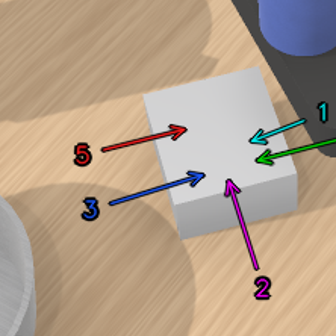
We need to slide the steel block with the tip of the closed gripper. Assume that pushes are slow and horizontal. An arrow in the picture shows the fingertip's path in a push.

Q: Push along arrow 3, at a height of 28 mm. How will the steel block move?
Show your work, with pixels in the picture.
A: The push goes from [110, 203] to [202, 175].
In the picture, it goes mostly right.
The center of mass is at [220, 152]. Projected to the push's height, it's at [219, 142].
The push's line passes below the center of mass.
Pushing right, below the center of mass, turns it counterclockwise.
Answer: It slides, and turns counterclockwise by about 15° (seen from above).
